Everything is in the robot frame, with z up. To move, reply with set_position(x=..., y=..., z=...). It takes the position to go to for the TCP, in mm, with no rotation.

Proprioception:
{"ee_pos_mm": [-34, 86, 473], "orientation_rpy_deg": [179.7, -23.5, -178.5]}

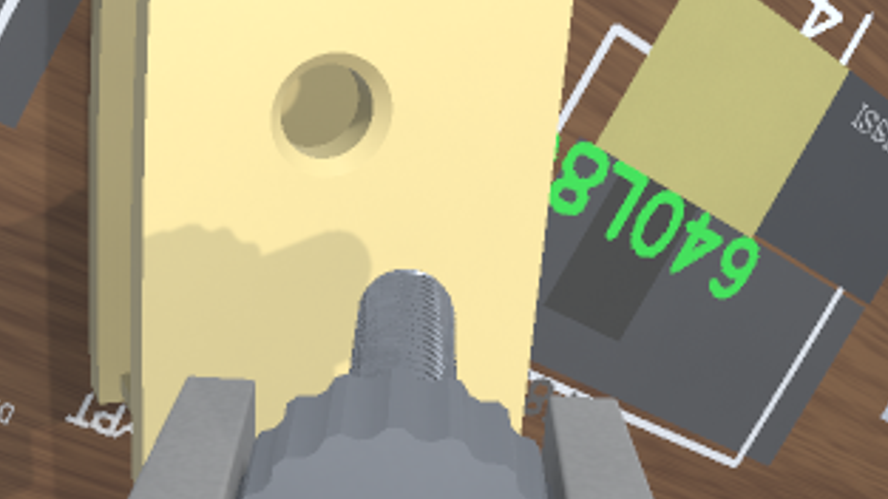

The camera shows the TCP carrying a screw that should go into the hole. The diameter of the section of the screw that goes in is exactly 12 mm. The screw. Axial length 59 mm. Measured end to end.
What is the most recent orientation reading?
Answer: [179.7, -23.5, -178.5]
